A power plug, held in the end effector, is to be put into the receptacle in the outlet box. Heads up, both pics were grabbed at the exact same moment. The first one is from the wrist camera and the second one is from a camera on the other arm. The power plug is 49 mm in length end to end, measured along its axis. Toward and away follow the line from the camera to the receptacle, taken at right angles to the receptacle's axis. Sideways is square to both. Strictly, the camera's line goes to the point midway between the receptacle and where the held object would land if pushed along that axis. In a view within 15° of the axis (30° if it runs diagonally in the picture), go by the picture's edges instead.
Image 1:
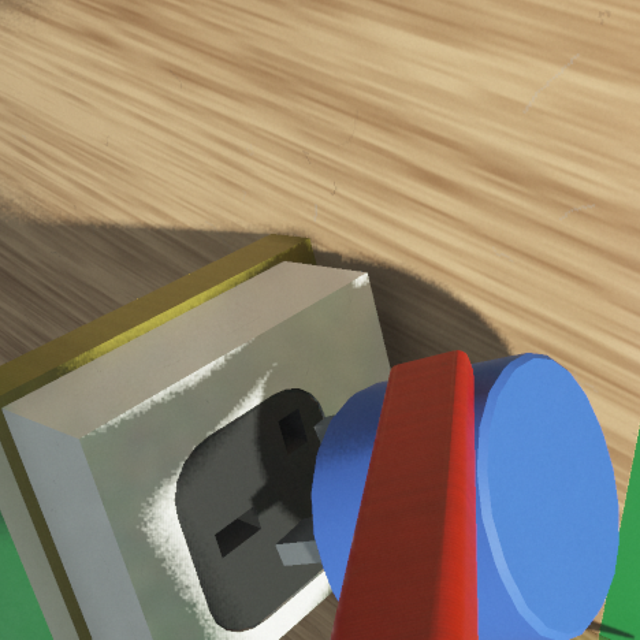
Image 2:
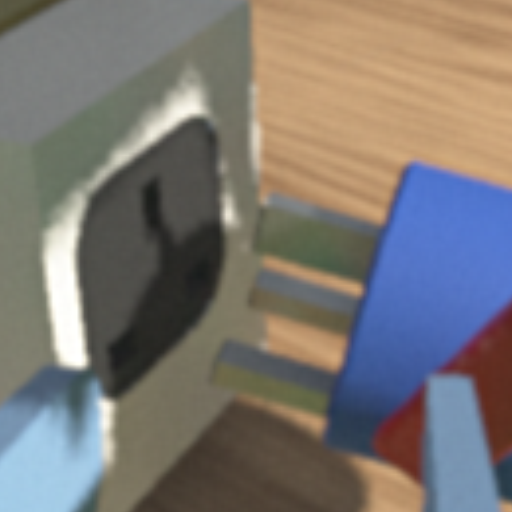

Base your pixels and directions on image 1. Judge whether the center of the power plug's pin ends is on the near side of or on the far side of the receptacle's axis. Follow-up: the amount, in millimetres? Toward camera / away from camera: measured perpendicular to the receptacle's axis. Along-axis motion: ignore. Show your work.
Image 1: leading end at [316, 518], receptacle at [269, 508]
Image 2: leading end at [249, 266], receptacle at [156, 255]
Let g be the gap along the axis, d the offset away from image 1's camera, and s the offset downward in image 1
s ≈ -1.3 mm
In image 1 it looks 8.3 mm out along the axis: 0.68 g + 0.73 d = 8.3
In image 2 it looks 13.1 mm out along the axis: 0.88 g - 0.14 d - 0.46 s = 13.1
Solving: g = 13.9 mm, d = -1.6 mm
So: 1.6 mm to the near side

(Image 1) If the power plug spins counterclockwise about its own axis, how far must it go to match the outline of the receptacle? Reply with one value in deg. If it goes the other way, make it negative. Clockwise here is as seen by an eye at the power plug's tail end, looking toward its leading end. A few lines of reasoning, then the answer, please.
Across its leading end, its midline runs from [287, 446] to [346, 588]
Matched to the receptacle, that would run from [284, 449] to [348, 585]
So it's rolled about 4° clockwise
So: +4

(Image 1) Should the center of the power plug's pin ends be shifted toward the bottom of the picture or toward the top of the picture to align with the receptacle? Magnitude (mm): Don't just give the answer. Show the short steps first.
Leading end at [316, 518], receptacle at [269, 508]
Gap along the axis ≈ 14.0 mm
Pushed straight in, it lands at [266, 499]
Its miss has a component of 7.4 px toward the top of the picture
Scale that way ≈ 5.66 px/mm
Offset = 7.4 / 5.66 = 1.3 mm
So: 1.3 mm down
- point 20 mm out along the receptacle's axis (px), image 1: [343, 536]
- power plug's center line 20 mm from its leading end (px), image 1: [407, 507]
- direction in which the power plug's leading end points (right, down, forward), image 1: [-0.83, 0.23, 0.50]
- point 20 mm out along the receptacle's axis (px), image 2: [279, 282]
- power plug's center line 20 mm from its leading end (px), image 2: [383, 307]
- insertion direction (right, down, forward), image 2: [-0.90, -0.20, 0.39]
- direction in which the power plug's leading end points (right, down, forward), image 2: [-0.95, -0.29, 0.07]
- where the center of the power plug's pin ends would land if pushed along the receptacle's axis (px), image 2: [164, 248]

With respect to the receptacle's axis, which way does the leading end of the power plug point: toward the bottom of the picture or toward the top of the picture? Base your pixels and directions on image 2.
up

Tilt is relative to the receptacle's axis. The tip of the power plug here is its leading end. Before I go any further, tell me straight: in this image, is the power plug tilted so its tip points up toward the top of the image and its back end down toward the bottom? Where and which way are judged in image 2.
Yes
